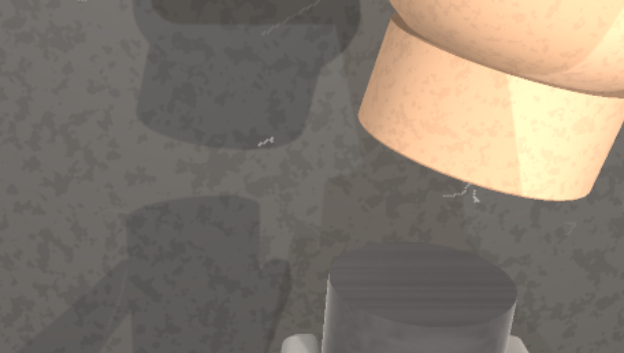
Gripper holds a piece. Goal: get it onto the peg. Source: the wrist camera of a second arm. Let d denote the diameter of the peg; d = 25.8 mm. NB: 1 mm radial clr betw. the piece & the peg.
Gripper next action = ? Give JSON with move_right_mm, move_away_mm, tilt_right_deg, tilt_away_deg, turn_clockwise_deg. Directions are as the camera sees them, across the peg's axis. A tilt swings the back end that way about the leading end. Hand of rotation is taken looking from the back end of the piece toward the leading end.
{"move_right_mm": -3.9, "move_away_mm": -3.6, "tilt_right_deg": -13, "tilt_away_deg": -5, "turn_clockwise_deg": 0}
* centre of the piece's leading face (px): [471, 150]
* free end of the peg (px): [421, 281]
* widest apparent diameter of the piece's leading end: 243 px
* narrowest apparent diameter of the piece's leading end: 59 px
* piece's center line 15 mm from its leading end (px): [516, 39]
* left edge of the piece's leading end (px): [358, 113]
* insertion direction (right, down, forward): [0.00, 0.87, 0.50]
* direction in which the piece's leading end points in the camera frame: [-0.23, 0.85, 0.47]
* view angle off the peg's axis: 63°
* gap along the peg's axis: 18.5 mm
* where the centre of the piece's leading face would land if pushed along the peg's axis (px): [451, 273]
